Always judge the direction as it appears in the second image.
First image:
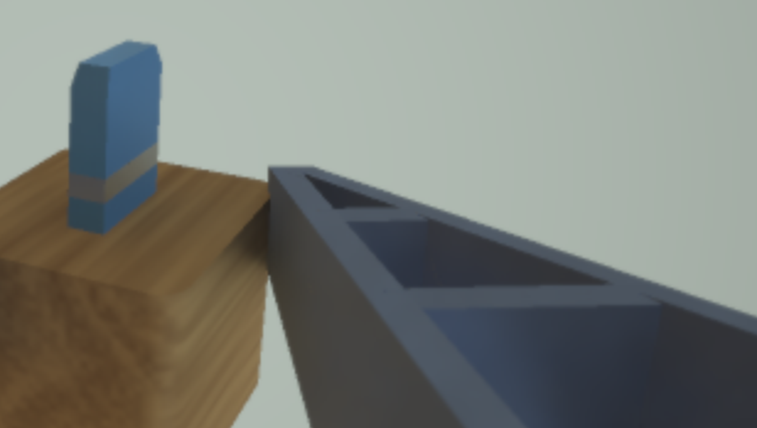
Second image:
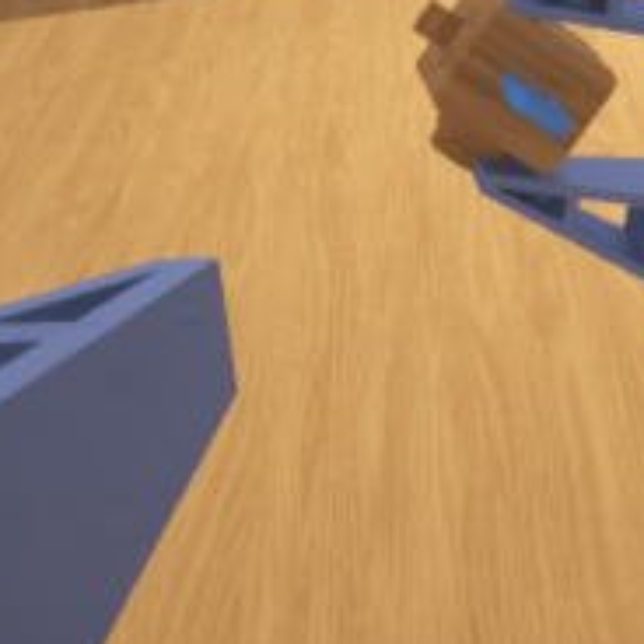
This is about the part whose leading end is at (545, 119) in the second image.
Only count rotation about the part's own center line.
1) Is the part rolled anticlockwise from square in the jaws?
No
